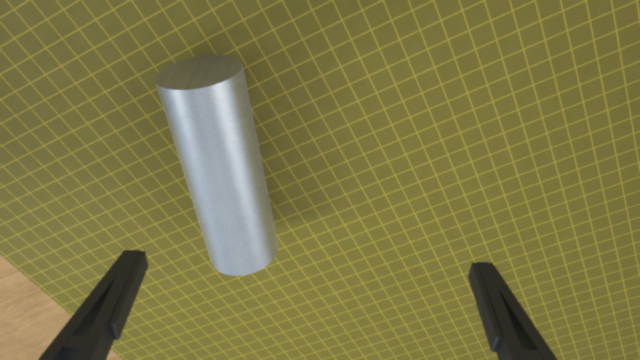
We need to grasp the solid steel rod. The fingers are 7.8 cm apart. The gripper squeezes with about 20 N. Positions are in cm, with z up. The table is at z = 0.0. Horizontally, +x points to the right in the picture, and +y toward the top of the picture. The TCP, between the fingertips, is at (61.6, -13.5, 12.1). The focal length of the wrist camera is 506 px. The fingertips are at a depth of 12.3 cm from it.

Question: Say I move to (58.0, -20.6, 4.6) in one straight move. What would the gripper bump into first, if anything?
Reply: Nothing
